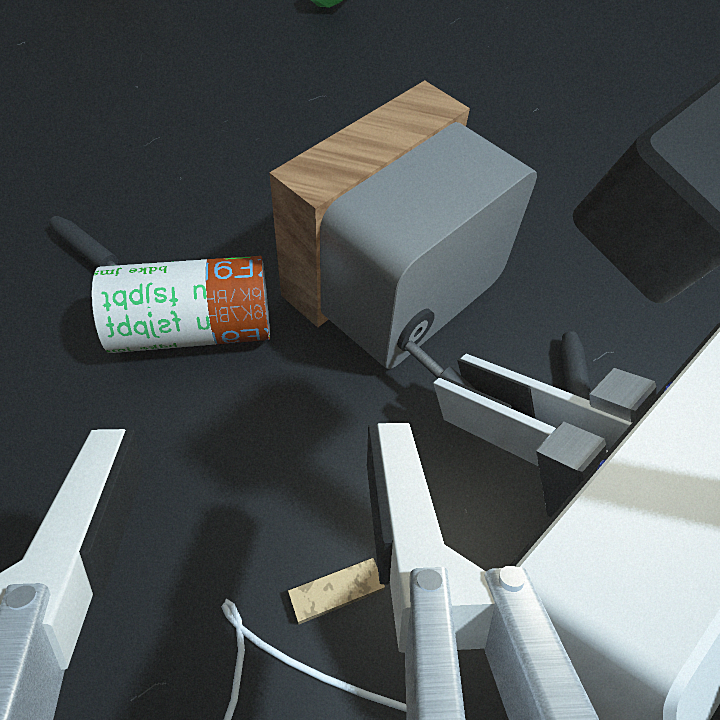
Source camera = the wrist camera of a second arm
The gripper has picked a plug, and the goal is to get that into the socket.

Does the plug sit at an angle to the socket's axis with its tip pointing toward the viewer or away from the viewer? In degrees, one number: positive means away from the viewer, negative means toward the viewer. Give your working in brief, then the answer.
If it were straight, the plug would be seen about 71° from end-on
It's seen about 76° from end-on
Its back end leans 76 - 71 = 5° away from the viewer, so its tip points toward the viewer
Answer: -5

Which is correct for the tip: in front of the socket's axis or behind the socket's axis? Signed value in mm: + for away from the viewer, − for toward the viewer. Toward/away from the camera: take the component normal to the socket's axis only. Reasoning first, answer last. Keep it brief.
Tip at [407, 343], socket at [418, 331]
Gap along the axis ≈ 0.3 mm
Pushed straight in, it lands at [406, 342]
Its miss has a component of 1.9 px toward the viewer
Scale that way ≈ 0.85 px/mm
Offset = 1.9 / 0.85 = 2.2 mm
Answer: -2.2

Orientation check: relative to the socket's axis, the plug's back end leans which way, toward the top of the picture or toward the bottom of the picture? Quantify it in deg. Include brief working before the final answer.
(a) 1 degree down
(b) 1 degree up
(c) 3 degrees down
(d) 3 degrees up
Tip at [407, 343]
10 mm back along its center line: [426, 361]
If it were straight, that would be at [427, 359]
The difference has a component of 1.3 px toward the bottom of the picture
At about 2.72 px/mm, that's 1.3 / 2.72 = 0.5 mm
Its back end leans asin(0.5 / 10) = 3° that way, so its tip points toward the top of the picture
Answer: c

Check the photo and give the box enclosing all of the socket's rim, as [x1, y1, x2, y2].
[413, 326, 422, 336]

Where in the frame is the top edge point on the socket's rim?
[422, 326]

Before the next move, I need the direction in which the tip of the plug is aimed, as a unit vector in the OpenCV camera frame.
[-0.70, -0.66, 0.26]

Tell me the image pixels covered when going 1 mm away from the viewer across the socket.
0.8

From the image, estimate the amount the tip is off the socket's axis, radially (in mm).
6.4 mm
